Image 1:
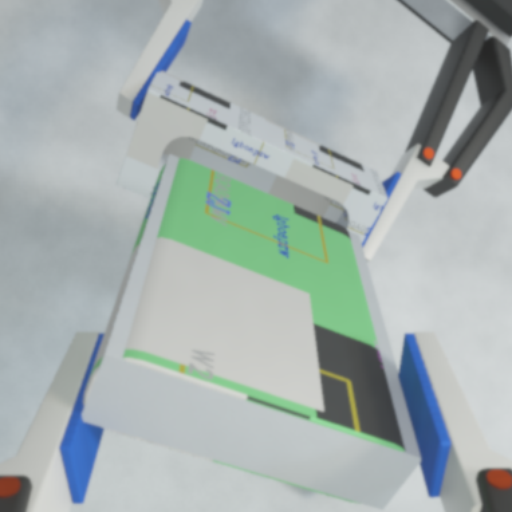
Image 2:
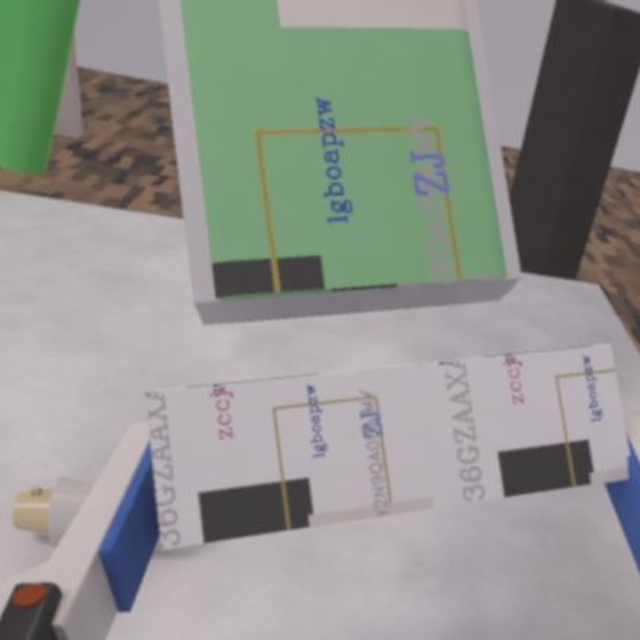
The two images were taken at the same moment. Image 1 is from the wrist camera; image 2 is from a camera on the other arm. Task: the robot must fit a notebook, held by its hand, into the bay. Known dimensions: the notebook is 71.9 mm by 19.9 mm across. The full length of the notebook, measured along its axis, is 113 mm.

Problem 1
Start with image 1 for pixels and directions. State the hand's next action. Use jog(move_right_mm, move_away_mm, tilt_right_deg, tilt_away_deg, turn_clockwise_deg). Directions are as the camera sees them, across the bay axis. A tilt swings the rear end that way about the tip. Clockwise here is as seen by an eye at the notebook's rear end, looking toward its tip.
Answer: jog(-0.1, 0.1, 0, 0, 0)
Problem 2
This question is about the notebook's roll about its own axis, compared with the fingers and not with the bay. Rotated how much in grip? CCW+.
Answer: -24°
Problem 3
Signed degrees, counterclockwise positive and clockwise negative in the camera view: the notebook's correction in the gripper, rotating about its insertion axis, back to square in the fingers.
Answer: 24°
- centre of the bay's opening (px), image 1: (256, 196)
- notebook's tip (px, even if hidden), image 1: (257, 217)
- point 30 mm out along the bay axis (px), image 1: (256, 231)
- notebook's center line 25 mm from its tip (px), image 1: (256, 250)
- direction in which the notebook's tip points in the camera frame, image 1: [-0.06, -0.57, 0.82]
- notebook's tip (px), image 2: (364, 301)
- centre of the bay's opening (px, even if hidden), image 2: (376, 384)
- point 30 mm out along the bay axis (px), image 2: (358, 256)
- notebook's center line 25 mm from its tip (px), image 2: (349, 196)
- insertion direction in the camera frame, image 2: [0.15, 0.98, -0.09]
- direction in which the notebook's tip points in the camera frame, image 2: [0.15, 0.98, -0.09]
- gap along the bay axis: 19.2 mm
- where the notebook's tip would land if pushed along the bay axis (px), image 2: (376, 384)
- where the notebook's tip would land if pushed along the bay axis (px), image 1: (257, 196)
